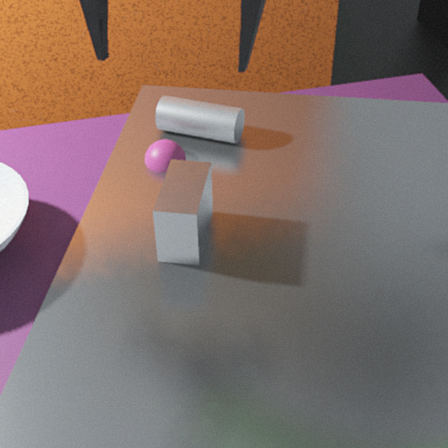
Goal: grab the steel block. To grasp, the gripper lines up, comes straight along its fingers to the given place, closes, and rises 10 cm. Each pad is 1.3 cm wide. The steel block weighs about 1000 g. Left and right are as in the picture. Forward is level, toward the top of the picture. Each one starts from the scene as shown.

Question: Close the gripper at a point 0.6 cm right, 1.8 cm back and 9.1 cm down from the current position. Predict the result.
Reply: The fingers miss it, and close on air.

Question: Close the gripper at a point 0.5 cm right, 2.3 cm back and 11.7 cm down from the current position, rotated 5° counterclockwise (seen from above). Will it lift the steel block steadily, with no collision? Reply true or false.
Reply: true

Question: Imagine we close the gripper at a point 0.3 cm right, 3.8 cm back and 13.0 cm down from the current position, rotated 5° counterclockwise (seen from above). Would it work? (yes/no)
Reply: yes

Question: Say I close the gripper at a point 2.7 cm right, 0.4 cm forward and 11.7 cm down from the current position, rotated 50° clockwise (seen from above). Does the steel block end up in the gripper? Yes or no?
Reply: No

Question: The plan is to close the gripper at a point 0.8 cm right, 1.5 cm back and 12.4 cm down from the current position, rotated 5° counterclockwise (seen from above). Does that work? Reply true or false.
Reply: true

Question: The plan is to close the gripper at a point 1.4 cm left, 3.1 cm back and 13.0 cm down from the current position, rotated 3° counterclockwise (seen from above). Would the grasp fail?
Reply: No
